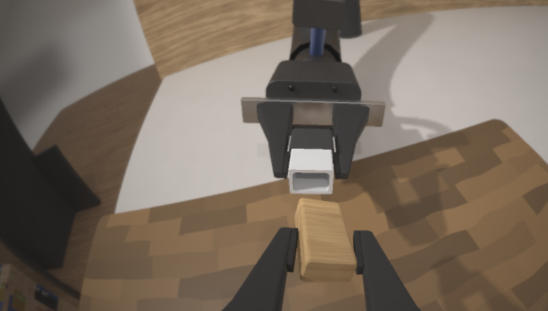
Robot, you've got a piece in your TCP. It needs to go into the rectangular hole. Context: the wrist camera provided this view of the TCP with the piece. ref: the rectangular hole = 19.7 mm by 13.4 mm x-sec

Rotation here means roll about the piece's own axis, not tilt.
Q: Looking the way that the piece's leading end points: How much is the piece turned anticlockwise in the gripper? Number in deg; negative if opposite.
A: -14
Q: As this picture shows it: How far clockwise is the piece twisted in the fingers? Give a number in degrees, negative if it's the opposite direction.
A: 14
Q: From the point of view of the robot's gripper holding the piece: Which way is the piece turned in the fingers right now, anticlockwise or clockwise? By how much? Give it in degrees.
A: Clockwise, 14°
